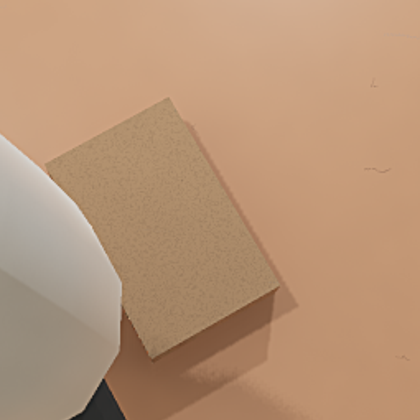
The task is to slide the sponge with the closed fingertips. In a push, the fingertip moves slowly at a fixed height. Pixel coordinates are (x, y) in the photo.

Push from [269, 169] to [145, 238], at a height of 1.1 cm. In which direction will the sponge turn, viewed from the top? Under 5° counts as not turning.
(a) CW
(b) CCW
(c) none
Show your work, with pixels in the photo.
In the photo, it goes mostly left.
The center of mass is at [160, 229].
The push's line passes through the center of mass.
Pushing left, through the center of mass, slides it with almost no turn.
Answer: c
